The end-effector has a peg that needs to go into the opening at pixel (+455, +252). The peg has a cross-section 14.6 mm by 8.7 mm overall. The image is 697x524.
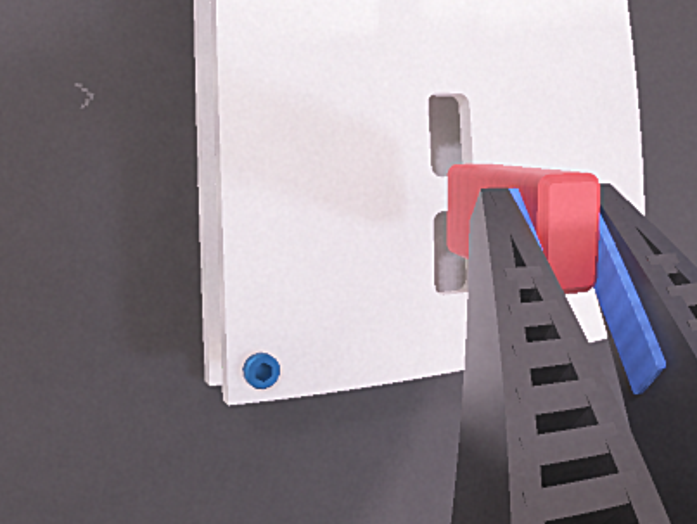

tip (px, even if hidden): (469, 207)
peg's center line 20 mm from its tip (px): (518, 220)
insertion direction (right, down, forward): [-0.27, 0.09, 0.96]
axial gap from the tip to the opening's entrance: 10.5 mm
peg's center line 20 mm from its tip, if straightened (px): (548, 207)
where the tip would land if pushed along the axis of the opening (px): (436, 207)
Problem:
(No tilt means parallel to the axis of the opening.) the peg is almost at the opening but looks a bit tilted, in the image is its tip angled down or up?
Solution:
its tip is angled up.
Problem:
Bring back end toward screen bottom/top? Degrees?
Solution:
Toward screen top, 6.2°
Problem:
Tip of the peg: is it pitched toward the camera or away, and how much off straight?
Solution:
Away, 14.2°
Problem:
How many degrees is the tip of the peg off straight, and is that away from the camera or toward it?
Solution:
14.2°, away from the camera
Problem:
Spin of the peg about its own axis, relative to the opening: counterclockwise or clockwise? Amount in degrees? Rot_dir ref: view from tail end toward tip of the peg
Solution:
0.2 degrees clockwise
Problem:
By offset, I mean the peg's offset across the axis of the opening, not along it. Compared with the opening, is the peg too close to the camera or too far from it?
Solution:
Too close
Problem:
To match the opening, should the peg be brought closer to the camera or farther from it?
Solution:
Farther
